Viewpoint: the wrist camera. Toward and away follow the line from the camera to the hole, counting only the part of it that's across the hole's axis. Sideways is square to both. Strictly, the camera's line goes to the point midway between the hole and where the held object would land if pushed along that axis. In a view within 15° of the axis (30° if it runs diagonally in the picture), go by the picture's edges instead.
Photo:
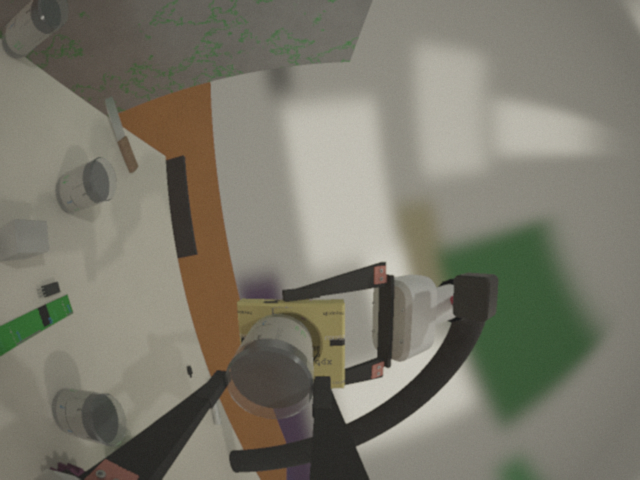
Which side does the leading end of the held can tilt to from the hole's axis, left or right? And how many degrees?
Left, 4°
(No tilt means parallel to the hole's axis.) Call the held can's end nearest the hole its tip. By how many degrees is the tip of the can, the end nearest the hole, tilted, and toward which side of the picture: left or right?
4° to the left
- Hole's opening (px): (288, 344)
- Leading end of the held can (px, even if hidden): (279, 343)
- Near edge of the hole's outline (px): (299, 316)
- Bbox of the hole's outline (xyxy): [256, 313, 320, 371]
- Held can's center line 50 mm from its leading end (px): (272, 373)
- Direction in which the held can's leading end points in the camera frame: [-0.06, 0.02, 1.00]
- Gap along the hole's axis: 3 mm
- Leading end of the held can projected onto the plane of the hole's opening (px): (280, 341)
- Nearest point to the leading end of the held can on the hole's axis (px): (287, 345)
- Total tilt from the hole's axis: 4°
